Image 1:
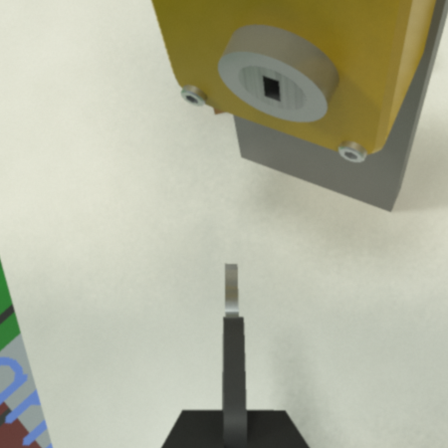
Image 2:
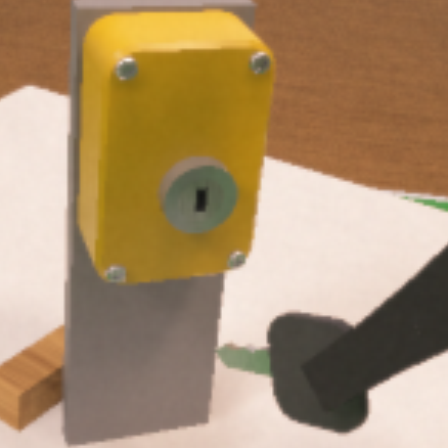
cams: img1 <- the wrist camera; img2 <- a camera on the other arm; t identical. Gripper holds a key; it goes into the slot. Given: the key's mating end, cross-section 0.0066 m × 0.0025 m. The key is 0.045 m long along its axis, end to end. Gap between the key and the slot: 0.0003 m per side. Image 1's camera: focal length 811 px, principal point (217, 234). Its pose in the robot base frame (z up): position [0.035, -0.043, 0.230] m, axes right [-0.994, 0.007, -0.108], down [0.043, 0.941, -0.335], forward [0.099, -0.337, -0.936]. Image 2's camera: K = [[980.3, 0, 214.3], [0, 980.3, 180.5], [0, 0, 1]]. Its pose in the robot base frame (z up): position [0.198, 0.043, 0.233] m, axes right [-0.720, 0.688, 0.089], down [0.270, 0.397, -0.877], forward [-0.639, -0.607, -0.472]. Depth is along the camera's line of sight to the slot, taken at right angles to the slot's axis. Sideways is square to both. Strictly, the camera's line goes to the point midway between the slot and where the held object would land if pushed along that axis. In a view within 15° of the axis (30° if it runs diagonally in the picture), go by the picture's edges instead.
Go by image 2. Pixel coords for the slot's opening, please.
(201, 200)

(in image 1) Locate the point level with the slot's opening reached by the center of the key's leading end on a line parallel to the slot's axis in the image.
(278, 163)

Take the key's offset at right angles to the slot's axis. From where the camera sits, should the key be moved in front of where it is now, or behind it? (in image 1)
in front

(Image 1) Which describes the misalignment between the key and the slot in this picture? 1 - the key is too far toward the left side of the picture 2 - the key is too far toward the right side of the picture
2

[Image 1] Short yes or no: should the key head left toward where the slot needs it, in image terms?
Yes

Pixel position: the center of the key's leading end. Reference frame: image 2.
(220, 351)

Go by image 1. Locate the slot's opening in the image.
(271, 88)

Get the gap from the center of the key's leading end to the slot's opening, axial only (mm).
24.2 mm

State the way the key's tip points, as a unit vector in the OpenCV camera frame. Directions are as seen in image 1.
[0.00, -0.74, 0.67]

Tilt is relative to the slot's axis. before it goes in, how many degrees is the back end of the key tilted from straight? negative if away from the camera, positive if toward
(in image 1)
+29.8°

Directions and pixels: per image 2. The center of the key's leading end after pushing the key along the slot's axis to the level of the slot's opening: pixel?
(192, 297)

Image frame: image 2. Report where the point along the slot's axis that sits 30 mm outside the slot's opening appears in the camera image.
(240, 262)

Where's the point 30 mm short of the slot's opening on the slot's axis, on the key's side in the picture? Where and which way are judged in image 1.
(199, 241)

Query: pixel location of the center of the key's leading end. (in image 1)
(231, 266)

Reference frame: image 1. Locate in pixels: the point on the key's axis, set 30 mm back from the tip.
(232, 397)

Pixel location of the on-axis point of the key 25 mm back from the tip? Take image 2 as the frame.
(293, 366)
